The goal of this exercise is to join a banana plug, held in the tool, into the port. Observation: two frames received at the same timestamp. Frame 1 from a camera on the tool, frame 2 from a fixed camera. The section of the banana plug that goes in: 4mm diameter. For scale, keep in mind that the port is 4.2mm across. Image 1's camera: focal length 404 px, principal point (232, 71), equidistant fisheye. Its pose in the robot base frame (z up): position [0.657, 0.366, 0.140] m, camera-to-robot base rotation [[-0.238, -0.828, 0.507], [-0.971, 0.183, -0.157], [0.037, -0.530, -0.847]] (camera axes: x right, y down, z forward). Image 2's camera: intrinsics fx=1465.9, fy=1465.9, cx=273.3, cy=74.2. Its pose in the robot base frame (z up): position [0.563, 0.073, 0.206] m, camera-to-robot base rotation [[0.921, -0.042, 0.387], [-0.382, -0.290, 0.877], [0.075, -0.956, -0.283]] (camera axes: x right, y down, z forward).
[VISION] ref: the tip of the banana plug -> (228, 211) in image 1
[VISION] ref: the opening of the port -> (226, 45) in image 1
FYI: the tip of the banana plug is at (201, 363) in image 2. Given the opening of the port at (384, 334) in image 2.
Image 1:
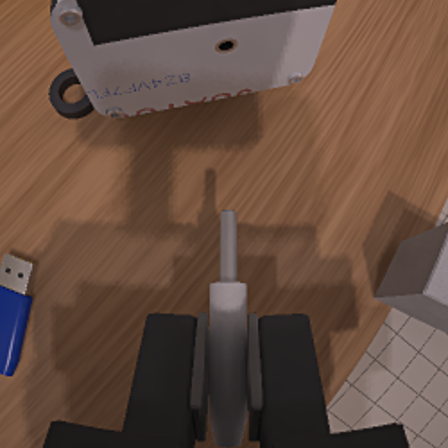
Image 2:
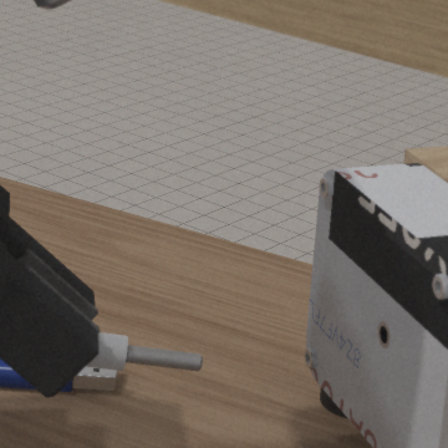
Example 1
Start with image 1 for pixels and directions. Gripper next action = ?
Swing the banana plug's rear end 13° right and 10° to the far side, pivoting on its leading end. Move the banana plug 10.1 mm right and 5.4 mm to the near side. Then push it straight in.
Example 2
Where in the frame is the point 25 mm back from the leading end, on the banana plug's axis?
(228, 315)
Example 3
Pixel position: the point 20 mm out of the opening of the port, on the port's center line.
(244, 110)
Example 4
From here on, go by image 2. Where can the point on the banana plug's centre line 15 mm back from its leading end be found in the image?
(137, 355)
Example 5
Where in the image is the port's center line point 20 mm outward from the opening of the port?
(306, 344)
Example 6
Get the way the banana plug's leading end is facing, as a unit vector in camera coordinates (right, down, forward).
[0.97, 0.16, 0.20]
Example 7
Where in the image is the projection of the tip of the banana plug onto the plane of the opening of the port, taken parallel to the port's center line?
(364, 342)
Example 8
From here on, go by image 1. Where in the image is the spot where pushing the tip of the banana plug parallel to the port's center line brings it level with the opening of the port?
(193, 65)
